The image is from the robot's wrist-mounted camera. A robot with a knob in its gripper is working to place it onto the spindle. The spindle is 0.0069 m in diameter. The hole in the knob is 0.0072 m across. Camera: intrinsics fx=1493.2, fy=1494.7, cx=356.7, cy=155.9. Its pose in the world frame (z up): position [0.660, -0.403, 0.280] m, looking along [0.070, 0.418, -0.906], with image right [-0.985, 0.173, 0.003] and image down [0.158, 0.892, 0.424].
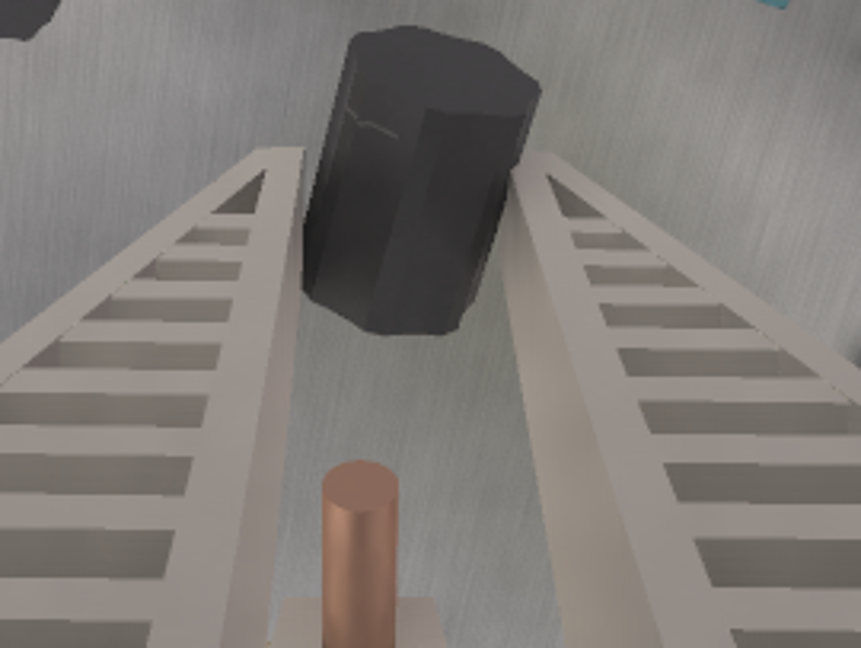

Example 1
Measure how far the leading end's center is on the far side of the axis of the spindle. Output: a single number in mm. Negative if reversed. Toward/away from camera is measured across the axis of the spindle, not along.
-1
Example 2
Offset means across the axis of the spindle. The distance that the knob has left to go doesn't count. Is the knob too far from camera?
No
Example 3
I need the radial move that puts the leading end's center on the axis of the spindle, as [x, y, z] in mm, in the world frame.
[1.6, -0.4, -1.3]
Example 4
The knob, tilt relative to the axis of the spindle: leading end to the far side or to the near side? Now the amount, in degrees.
Near side, 0.5°
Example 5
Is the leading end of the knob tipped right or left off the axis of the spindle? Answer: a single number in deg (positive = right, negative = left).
-12.7
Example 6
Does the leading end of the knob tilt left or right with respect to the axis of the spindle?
Left
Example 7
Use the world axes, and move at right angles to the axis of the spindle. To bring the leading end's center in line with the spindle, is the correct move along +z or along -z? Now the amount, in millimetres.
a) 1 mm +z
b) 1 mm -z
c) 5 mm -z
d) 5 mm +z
b
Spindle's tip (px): (360, 485)
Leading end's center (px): (383, 285)
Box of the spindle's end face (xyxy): [322, 460, 399, 511]
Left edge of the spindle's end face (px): (322, 484)
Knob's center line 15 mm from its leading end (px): (429, 125)
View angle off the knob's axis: 58.6°
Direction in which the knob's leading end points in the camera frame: [-0.23, 0.86, 0.45]
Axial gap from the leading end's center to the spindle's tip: 22 mm
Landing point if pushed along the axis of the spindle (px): (379, 495)
